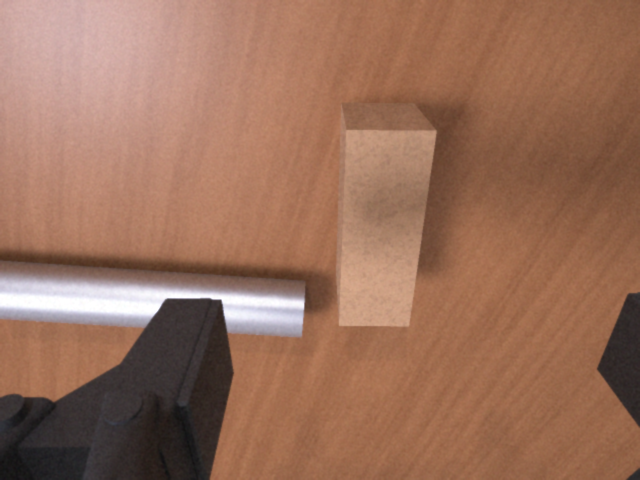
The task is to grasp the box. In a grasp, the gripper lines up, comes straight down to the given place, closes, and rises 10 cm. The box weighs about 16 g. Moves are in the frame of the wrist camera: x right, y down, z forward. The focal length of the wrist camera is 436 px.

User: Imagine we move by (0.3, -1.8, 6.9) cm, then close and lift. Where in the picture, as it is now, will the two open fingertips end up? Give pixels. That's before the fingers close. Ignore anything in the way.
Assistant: (277, 243) and (487, 239)

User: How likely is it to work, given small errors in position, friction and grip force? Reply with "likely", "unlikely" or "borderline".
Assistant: likely
